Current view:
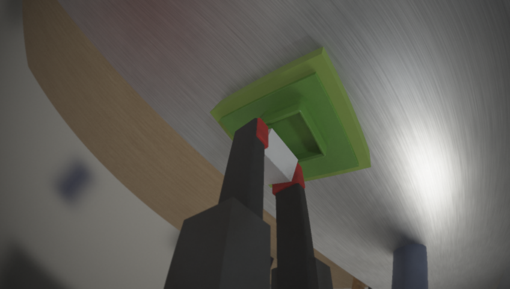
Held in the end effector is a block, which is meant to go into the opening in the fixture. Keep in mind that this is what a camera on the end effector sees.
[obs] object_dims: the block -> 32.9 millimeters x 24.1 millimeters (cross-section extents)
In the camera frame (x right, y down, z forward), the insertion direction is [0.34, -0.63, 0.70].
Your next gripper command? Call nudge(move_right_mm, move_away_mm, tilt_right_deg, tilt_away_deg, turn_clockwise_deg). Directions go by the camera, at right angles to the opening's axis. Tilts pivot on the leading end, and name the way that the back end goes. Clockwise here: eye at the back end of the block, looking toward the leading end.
nudge(12.2, -5.0, 0, -8, 3)
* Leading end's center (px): (272, 148)
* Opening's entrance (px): (293, 141)
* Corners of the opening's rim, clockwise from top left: (263, 127), (298, 114), (321, 155), (288, 163)
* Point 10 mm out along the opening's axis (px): (290, 150)
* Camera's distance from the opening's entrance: 15.3 cm
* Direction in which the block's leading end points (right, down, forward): [0.36, -0.72, 0.60]
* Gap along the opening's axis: 9 mm
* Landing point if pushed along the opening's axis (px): (276, 140)
